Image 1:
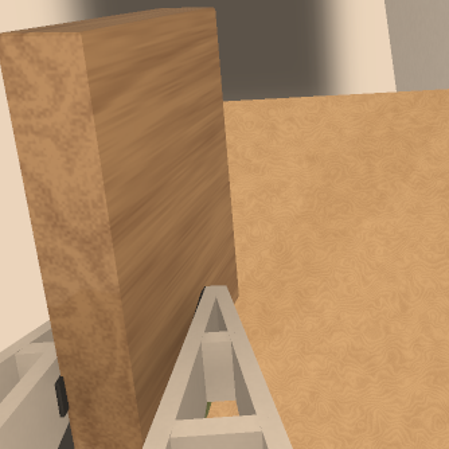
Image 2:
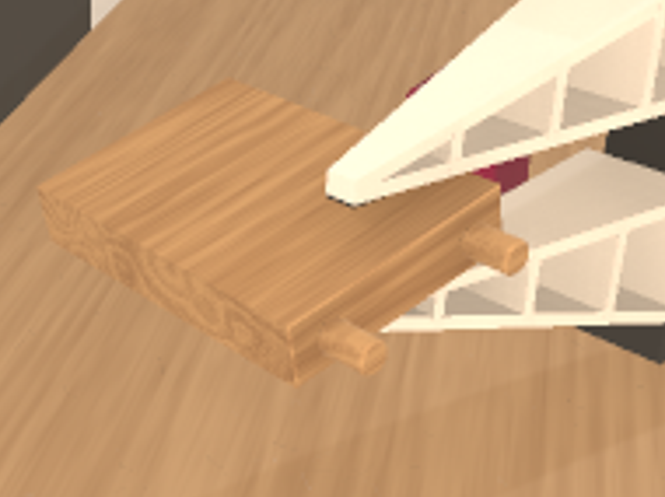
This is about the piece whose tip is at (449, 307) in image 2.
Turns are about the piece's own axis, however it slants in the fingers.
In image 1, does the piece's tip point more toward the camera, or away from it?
Away
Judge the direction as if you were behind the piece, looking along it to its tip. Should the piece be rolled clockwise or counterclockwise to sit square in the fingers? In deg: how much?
Counterclockwise, 13°
